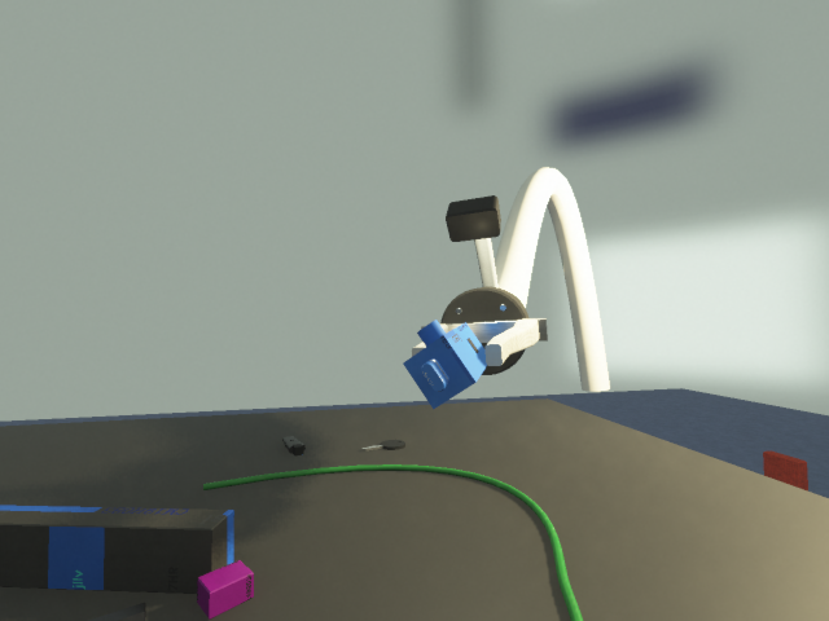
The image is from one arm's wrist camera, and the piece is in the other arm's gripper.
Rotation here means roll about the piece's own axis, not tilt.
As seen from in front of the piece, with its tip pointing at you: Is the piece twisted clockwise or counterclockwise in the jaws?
Counterclockwise
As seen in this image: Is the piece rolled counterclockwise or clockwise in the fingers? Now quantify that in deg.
Counterclockwise, 30.7 degrees
